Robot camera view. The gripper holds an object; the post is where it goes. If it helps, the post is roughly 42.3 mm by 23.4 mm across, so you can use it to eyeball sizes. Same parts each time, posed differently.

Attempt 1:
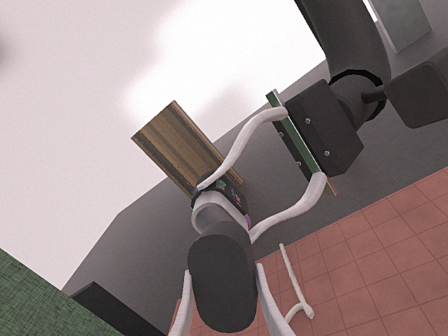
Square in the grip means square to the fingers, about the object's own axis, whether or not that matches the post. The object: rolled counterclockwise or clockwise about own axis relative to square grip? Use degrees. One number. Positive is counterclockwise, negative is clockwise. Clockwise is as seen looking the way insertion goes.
7.3
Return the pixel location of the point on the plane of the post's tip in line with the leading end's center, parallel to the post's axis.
(228, 237)
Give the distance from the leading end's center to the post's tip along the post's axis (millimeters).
25

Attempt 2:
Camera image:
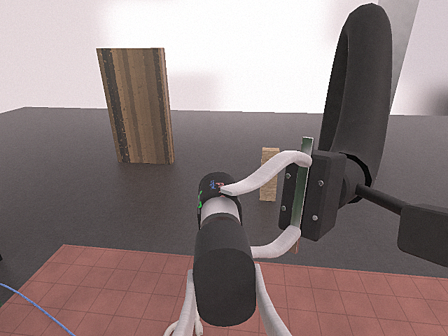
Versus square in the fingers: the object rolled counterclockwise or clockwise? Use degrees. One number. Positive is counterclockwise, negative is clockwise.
0.0
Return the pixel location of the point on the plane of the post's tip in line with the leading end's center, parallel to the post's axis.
(222, 244)
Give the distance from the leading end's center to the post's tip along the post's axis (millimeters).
11

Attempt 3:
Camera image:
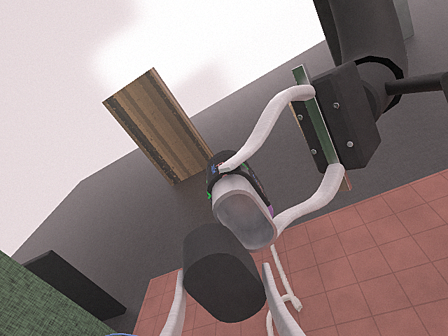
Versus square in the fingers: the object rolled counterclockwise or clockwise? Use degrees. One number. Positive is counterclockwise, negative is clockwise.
29.4
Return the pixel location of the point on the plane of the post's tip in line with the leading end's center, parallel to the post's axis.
(219, 254)
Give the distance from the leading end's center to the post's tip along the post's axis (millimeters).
2

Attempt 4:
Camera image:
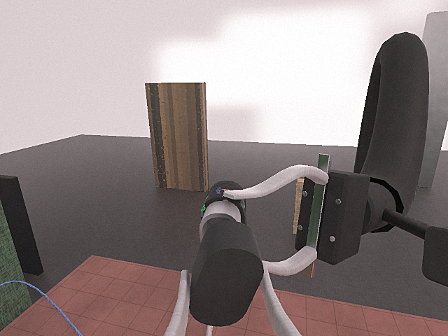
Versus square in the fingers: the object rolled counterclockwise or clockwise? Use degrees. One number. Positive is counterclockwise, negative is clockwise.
-21.6
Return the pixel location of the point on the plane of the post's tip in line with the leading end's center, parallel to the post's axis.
(224, 246)
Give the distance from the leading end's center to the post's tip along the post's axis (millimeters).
11

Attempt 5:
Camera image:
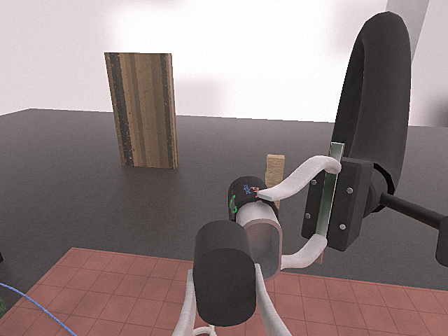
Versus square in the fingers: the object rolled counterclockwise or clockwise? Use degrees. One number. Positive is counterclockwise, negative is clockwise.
0.0
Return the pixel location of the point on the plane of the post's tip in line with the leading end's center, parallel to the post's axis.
(222, 256)
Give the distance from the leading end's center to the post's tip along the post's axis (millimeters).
1

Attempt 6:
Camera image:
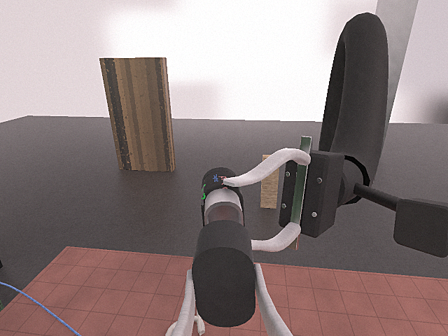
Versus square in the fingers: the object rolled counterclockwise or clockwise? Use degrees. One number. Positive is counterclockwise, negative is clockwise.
0.0
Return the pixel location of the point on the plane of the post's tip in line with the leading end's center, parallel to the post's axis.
(223, 236)
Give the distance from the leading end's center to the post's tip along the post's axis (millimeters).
20

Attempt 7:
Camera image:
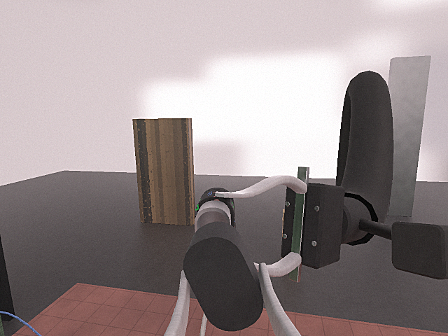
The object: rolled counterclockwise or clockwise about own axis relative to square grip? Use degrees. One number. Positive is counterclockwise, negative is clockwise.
21.2
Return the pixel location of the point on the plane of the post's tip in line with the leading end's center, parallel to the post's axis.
(226, 241)
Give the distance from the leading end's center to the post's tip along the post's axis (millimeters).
29

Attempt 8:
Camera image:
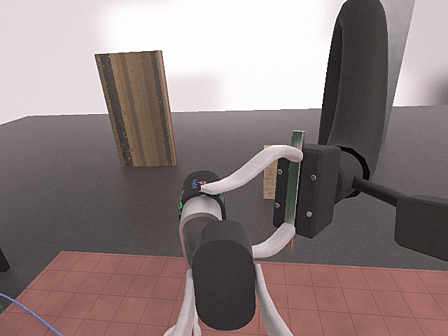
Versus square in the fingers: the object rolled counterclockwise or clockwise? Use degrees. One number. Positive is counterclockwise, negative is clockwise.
-0.4
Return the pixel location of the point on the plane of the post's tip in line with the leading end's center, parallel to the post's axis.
(225, 254)
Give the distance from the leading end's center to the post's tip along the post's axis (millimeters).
5
